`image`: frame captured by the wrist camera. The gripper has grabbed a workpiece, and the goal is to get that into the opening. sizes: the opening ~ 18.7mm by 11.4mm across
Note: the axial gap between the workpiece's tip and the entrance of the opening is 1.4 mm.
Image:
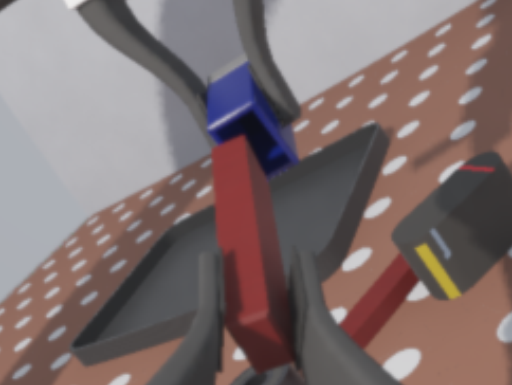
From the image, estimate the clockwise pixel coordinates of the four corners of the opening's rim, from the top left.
[214, 131], [252, 108], [292, 161], [254, 182]
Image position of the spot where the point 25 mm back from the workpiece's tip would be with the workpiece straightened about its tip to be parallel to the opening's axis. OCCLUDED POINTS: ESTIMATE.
[243, 219]
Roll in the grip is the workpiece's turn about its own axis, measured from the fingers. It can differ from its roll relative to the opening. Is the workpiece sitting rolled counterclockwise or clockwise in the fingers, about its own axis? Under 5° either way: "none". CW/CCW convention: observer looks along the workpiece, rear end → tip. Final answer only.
Counterclockwise
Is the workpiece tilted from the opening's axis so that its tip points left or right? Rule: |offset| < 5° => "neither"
neither
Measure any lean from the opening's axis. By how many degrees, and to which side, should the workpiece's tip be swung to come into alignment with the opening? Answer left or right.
2 degrees, right
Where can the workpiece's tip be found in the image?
[240, 163]
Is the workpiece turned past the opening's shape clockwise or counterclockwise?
clockwise
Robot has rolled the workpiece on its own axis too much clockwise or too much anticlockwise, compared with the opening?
clockwise
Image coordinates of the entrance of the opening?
[253, 146]
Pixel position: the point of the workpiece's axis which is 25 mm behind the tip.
[247, 223]
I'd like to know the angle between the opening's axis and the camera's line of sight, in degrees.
30
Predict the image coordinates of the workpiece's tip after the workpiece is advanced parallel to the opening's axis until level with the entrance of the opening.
[239, 161]
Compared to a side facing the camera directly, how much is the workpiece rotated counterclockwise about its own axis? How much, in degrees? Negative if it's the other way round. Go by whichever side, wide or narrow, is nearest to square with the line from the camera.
17
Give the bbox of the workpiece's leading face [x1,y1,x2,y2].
[215, 137, 263, 189]
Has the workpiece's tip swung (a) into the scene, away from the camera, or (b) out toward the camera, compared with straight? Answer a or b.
b
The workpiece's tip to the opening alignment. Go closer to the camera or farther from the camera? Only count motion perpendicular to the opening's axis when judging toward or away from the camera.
Closer
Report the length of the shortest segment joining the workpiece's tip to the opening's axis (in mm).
5.5
